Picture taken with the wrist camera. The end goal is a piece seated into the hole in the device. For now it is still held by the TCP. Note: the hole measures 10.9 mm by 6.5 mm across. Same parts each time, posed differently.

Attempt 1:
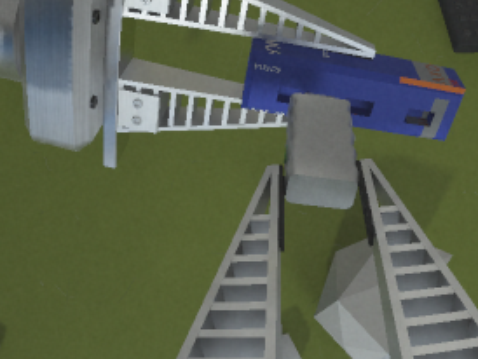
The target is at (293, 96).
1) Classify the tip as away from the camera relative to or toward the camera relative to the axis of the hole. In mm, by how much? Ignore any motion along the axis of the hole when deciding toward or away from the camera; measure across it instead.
4.4 mm toward

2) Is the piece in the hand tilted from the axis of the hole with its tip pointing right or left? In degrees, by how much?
2.3 degrees right

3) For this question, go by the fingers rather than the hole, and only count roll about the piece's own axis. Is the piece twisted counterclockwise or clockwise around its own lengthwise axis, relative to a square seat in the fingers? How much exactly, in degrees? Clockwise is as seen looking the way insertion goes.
12.2 degrees clockwise

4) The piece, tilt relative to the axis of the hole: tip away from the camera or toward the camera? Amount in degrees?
0.9 degrees toward

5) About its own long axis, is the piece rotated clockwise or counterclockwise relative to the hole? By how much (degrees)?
3.2 degrees counterclockwise

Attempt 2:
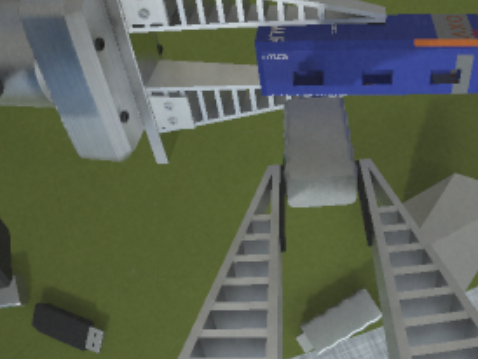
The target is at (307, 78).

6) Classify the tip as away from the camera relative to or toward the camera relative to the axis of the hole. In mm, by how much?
1.0 mm away

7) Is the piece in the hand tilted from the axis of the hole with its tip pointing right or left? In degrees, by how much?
4.3 degrees left

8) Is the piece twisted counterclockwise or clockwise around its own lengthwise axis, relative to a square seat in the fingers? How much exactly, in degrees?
0.0 degrees

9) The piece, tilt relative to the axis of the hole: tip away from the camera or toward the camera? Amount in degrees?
10.1 degrees away

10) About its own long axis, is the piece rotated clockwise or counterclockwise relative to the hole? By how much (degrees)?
0.0 degrees

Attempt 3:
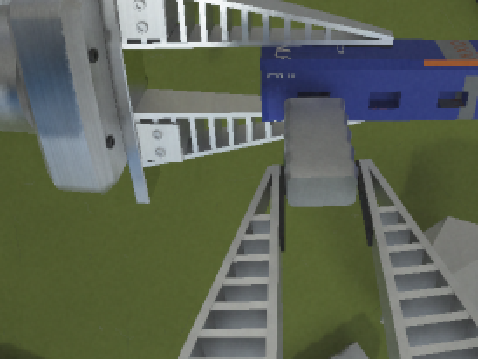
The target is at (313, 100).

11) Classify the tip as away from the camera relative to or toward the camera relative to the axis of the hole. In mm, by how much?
0.4 mm away

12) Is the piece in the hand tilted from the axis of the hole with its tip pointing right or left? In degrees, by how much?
0.0 degrees

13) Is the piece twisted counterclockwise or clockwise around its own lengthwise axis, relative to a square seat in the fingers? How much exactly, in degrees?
3.1 degrees clockwise

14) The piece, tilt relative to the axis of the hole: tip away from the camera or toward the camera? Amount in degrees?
0.0 degrees

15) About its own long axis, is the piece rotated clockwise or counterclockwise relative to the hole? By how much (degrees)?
0.8 degrees counterclockwise

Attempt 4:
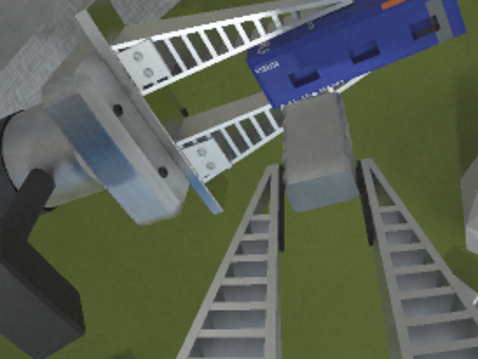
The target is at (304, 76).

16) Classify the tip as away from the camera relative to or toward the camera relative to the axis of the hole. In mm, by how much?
2.8 mm toward

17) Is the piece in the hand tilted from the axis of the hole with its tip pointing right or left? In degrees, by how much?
0.1 degrees left

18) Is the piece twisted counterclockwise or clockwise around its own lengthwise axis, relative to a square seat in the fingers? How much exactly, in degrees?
13.6 degrees counterclockwise

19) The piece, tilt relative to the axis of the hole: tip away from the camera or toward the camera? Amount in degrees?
0.6 degrees away

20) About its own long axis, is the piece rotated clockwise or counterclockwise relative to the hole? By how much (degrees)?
7.5 degrees clockwise

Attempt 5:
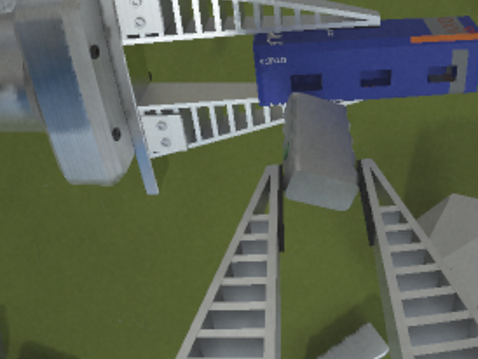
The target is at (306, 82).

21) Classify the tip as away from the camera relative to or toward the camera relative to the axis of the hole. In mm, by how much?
2.6 mm away

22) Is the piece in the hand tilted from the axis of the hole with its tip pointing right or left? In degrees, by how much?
0.4 degrees right

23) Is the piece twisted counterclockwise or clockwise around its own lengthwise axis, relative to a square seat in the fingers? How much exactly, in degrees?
21.7 degrees clockwise

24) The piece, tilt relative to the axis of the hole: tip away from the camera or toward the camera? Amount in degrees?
0.3 degrees away

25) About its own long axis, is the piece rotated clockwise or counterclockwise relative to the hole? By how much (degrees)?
21.7 degrees clockwise

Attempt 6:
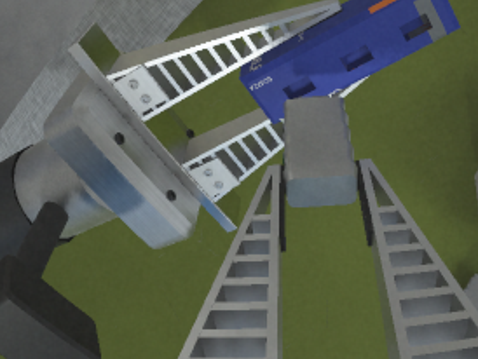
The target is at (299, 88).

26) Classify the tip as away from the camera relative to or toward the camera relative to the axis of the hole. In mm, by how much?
5.3 mm toward

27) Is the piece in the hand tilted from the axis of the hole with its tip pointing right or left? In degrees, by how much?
0.1 degrees right

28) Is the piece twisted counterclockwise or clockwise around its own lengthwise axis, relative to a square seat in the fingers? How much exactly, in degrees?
0.0 degrees

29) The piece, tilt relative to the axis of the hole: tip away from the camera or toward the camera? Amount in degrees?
0.0 degrees

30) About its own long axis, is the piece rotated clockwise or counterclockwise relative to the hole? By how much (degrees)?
27.2 degrees clockwise
